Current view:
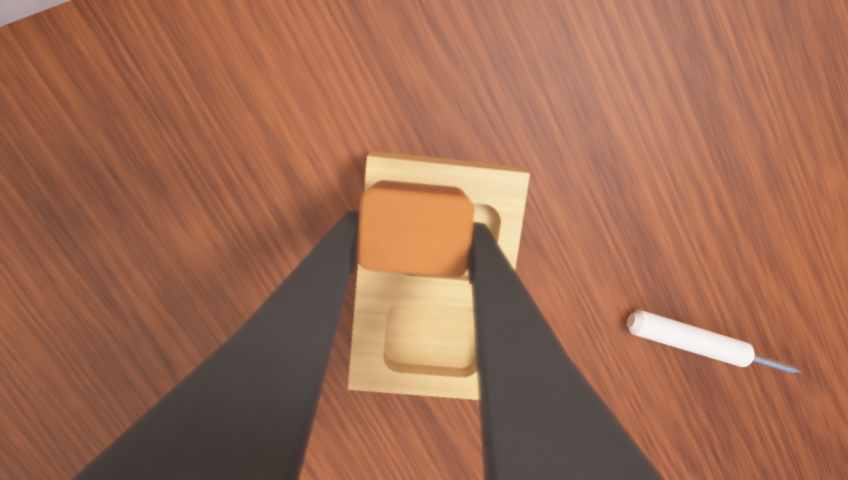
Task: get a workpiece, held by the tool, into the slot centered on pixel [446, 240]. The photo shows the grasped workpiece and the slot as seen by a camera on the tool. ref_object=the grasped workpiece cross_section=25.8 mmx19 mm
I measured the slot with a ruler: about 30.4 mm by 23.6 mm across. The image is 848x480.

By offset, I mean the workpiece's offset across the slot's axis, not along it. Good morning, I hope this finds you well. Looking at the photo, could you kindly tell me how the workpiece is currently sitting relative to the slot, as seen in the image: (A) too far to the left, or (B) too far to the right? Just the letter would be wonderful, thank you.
A
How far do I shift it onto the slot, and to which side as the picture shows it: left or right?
9.0 mm to the right
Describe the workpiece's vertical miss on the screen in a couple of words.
Too far up
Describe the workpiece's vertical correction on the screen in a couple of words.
Move it down
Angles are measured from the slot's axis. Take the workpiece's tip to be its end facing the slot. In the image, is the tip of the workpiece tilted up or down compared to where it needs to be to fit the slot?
down
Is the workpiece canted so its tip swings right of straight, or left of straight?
Right
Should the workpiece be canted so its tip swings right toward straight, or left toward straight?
Left
